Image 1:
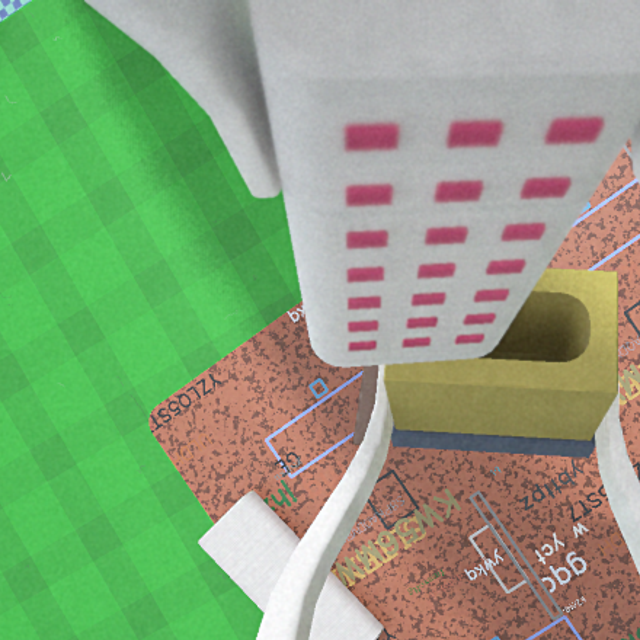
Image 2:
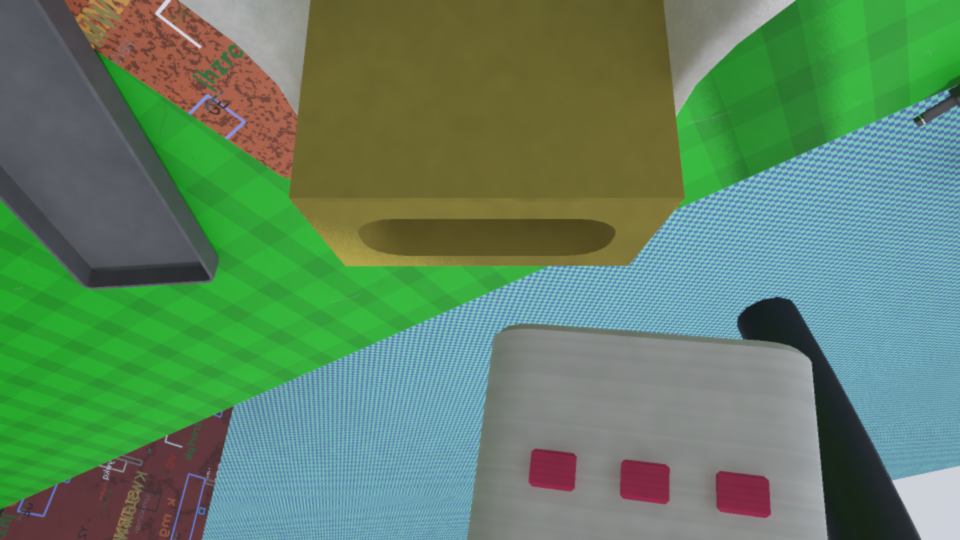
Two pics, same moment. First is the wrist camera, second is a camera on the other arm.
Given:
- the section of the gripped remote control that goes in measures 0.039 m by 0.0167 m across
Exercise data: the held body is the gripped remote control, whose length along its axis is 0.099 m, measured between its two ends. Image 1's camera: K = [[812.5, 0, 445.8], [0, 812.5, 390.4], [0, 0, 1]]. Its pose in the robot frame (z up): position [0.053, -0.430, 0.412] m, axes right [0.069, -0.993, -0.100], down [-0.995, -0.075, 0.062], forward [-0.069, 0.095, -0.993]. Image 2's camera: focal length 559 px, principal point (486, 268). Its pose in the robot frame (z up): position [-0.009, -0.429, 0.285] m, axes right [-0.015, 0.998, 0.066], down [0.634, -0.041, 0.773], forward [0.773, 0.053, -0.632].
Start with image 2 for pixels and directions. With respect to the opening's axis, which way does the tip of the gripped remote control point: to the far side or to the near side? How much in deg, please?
far side, 7°

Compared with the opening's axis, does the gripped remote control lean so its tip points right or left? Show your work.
Tip at (641, 348)
20 mm back along its center line: (637, 512)
If it were straight, that would be at (654, 512)
The difference has a component of 19.9 px left
At about 8.55 px/mm, that's 19.9 / 8.55 = 2.3 mm
Its rear end leans asin(2.3 / 20) = 7° that way, so its tip points right
So: right

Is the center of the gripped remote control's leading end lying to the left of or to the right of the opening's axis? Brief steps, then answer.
Tip at (641, 348), opening at (486, 239)
Gap along the axis ≈ 18.6 mm
Pushed straight in, it lands at (630, 216)
Its miss has a component of 144.5 px right
Scale that way ≈ 6.74 px/mm
Offset = 144.5 / 6.74 = 21.4 mm
So: right

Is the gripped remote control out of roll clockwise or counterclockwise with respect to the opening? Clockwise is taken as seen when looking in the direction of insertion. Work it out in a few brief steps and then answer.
Across its tip, its midline runs from (503, 336) to (793, 360)
Matched to the opening, that would run from (502, 330) to (783, 366)
So it's rolled about 10° counterclockwise
So: counterclockwise

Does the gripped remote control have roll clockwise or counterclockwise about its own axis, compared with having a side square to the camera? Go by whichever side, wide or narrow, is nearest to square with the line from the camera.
clockwise

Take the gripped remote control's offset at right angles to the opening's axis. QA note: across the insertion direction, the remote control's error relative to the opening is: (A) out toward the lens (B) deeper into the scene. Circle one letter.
A

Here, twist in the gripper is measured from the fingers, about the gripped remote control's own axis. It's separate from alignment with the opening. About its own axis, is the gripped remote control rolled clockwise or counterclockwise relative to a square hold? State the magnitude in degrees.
counterclockwise, 5°
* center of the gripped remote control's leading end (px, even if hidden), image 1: (405, 324)
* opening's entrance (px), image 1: (503, 324)
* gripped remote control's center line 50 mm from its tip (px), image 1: (428, 221)
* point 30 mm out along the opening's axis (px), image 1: (511, 261)
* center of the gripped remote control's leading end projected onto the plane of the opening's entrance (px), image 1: (410, 357)

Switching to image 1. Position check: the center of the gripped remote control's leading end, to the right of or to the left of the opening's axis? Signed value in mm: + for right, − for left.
-20.9
